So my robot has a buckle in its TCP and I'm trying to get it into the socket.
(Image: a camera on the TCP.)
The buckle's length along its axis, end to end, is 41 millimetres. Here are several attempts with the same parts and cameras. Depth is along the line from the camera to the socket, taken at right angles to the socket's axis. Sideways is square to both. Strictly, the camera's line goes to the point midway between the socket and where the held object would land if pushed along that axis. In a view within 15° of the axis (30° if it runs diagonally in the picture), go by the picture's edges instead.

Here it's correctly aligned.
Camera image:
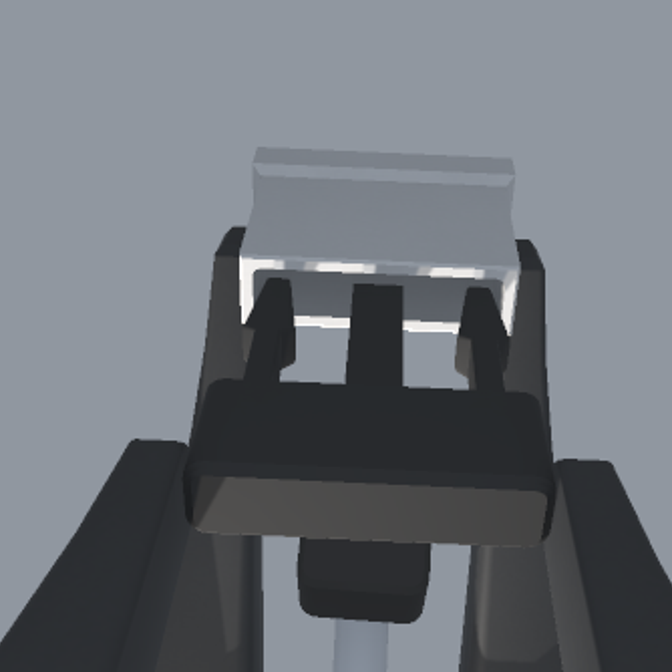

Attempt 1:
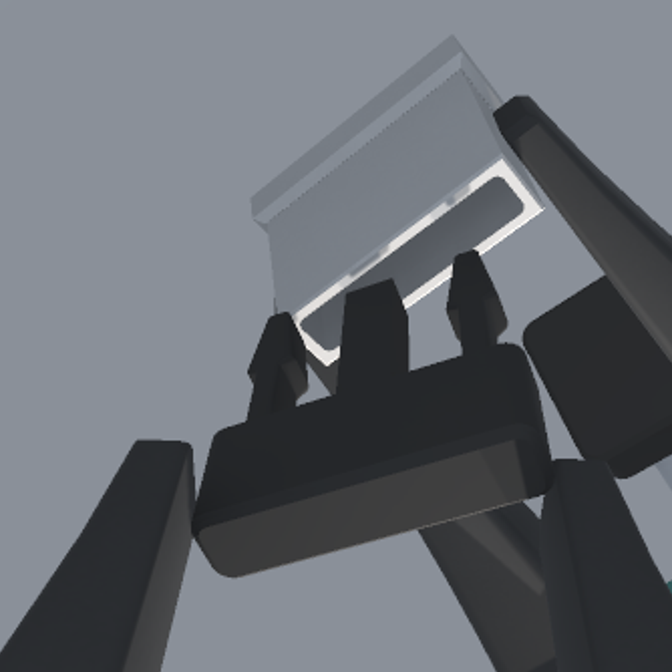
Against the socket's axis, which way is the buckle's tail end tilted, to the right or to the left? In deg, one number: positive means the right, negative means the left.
-7.5
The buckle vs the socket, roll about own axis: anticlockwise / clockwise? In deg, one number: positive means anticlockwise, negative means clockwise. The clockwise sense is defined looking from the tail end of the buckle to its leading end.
-17.4
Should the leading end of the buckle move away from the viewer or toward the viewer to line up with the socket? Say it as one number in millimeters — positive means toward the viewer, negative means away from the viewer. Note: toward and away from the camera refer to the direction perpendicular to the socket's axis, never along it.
2.5
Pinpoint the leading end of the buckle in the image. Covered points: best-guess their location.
x=377, y=303
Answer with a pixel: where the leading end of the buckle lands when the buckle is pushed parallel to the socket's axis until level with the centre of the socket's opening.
x=375, y=294

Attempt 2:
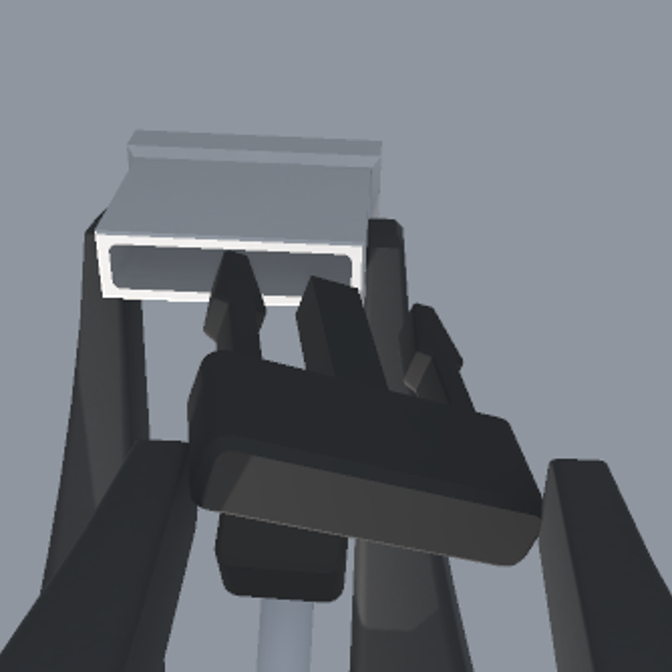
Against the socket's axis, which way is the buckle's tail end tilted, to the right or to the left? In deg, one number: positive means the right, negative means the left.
10.6
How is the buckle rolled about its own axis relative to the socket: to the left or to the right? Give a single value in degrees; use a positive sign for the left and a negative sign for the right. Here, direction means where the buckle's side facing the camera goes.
-19.8
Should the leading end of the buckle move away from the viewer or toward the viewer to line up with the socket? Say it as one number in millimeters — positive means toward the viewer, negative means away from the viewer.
-3.6
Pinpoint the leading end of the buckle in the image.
x=325, y=299
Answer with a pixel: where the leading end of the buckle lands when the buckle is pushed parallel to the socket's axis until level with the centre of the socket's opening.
x=329, y=269

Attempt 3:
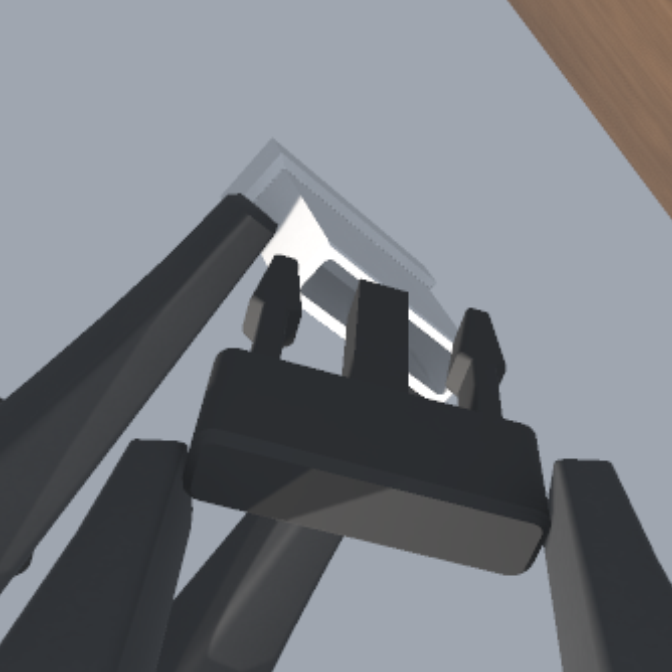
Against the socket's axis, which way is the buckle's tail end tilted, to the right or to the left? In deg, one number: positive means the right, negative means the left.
-16.1
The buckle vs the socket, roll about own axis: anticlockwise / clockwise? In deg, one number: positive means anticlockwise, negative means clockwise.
29.0
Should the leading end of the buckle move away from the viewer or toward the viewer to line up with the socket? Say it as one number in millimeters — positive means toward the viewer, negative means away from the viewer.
-16.5
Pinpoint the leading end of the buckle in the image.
x=377, y=303
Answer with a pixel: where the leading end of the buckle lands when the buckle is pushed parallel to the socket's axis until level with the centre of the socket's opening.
x=342, y=248

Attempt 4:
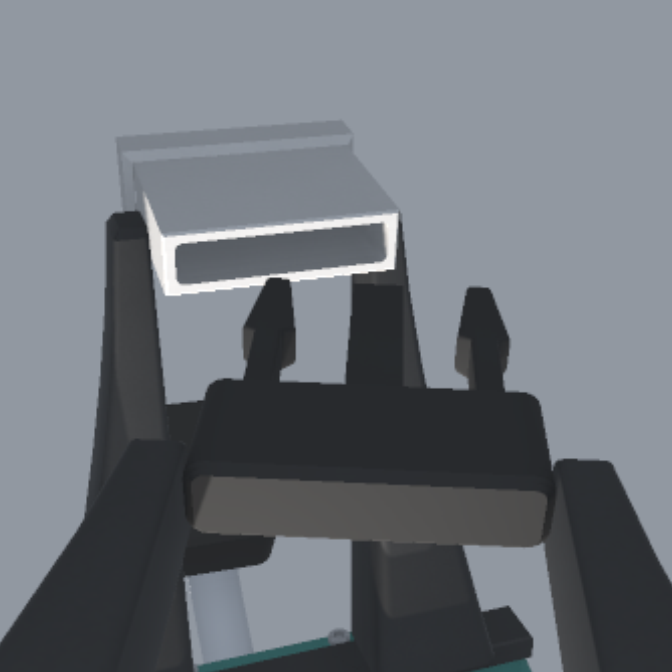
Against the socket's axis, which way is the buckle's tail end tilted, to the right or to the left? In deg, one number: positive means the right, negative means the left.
-17.3
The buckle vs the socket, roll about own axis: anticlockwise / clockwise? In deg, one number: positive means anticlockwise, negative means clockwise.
0.6
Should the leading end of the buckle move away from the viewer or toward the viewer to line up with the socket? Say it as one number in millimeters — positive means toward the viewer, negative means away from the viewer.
-1.8
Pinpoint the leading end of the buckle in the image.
x=377, y=303
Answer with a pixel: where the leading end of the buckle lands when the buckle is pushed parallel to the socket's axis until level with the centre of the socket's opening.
x=320, y=218

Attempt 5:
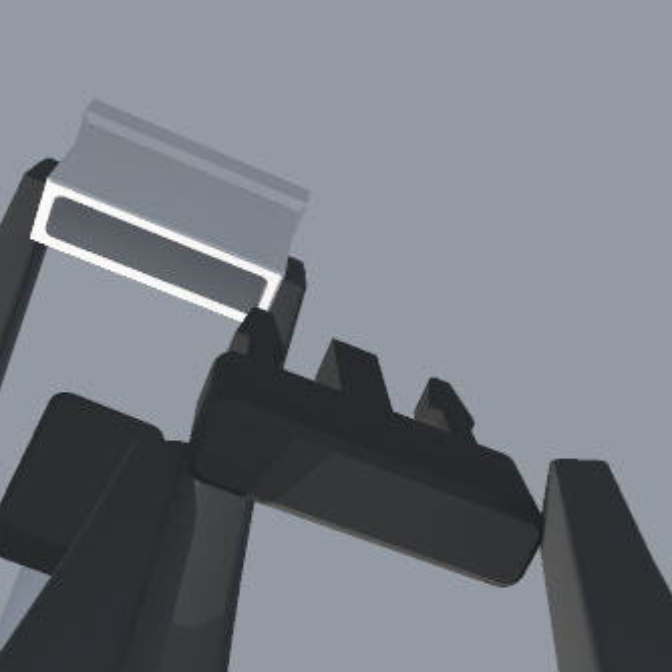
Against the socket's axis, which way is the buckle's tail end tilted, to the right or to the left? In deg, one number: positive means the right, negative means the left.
2.0
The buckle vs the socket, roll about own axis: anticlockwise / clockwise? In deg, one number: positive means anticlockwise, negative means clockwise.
0.1
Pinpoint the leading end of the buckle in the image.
x=345, y=365
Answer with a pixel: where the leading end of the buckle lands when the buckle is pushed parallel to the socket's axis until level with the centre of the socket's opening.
x=348, y=297
